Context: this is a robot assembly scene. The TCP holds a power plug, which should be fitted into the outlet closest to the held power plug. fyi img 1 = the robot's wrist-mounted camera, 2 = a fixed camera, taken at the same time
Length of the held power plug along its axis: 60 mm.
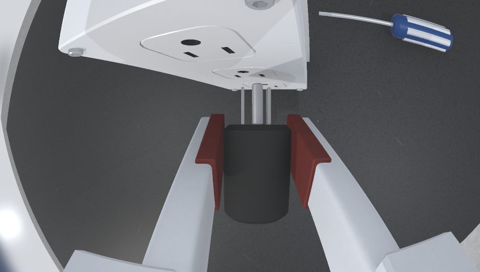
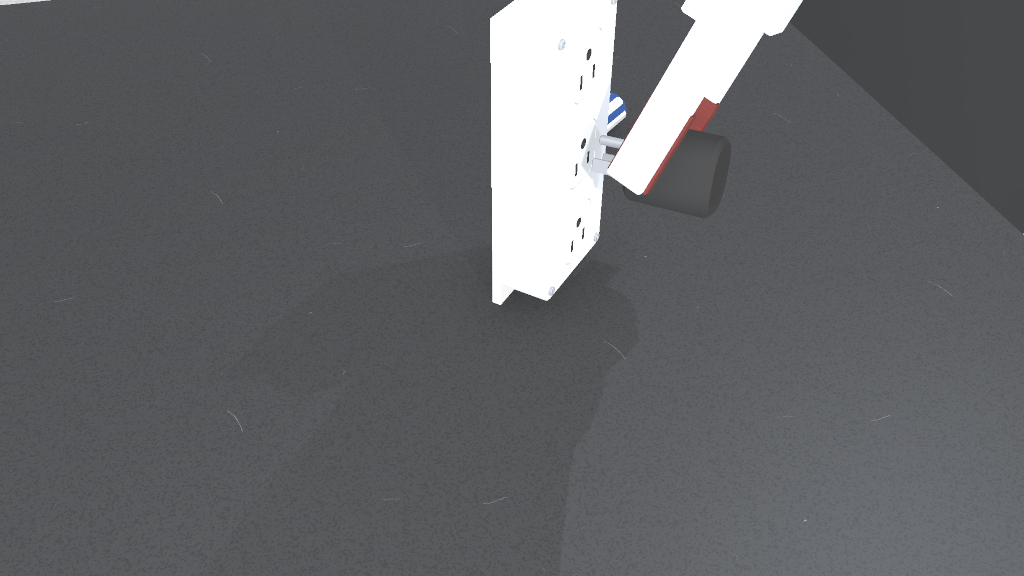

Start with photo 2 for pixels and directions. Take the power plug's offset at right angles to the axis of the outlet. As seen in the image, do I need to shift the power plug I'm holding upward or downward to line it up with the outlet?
downward
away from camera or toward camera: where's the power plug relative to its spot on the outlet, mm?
away from camera, 4 mm
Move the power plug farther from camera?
No
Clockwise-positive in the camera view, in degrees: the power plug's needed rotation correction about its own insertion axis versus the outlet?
-18.3°
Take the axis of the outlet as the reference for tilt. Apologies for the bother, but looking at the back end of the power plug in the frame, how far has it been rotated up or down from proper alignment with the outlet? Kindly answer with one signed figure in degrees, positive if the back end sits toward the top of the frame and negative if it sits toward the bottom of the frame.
+3.4°
